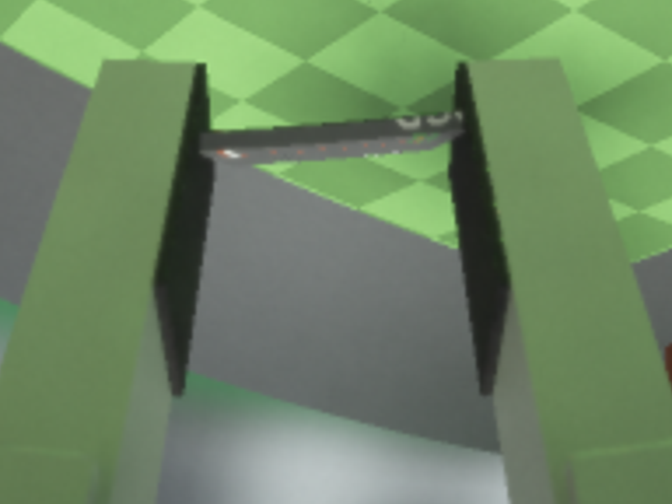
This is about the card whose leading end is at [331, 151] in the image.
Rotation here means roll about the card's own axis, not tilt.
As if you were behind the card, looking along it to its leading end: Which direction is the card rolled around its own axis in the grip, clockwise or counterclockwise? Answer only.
counterclockwise
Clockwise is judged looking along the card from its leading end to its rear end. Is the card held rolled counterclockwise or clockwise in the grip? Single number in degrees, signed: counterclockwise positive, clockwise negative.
-5
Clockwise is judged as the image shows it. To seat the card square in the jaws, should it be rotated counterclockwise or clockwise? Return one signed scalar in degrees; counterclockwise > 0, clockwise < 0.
-5
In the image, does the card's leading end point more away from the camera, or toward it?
away
